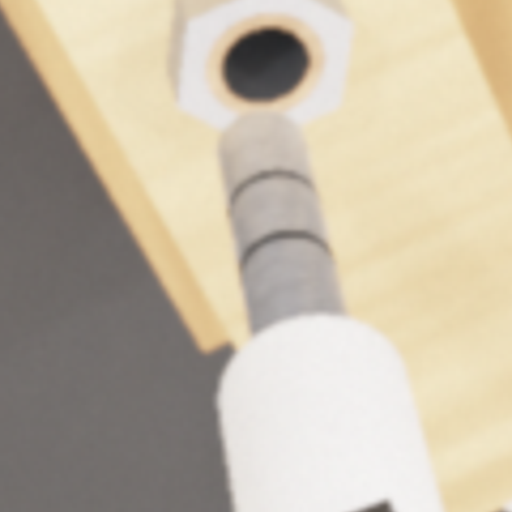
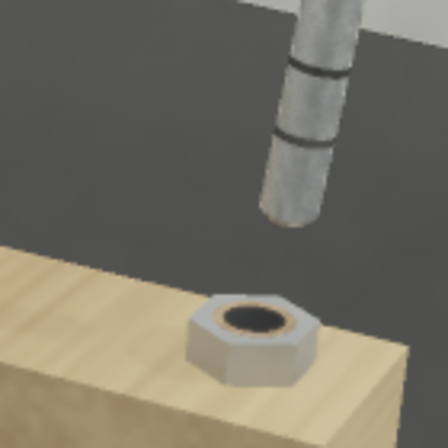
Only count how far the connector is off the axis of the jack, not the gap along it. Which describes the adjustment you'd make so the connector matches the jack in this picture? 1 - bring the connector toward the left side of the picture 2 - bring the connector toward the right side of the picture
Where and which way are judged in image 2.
1
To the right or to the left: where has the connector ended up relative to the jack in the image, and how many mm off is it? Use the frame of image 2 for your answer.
To the right, 2.4 mm
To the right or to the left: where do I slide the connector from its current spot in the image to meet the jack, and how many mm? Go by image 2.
To the left, 2.4 mm
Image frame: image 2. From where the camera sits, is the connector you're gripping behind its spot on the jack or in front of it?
Behind
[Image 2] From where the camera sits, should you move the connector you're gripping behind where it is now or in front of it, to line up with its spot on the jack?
In front
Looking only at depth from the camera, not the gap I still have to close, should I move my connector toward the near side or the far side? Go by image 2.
Toward the near side.
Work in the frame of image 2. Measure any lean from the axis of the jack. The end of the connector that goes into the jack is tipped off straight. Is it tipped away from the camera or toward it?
toward
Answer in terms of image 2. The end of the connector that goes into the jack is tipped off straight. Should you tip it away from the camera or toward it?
away
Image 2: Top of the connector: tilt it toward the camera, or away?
Toward
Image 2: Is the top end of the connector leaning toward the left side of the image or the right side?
Right side
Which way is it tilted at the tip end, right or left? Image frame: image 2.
left
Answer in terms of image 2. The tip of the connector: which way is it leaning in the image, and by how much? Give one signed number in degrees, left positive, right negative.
6°
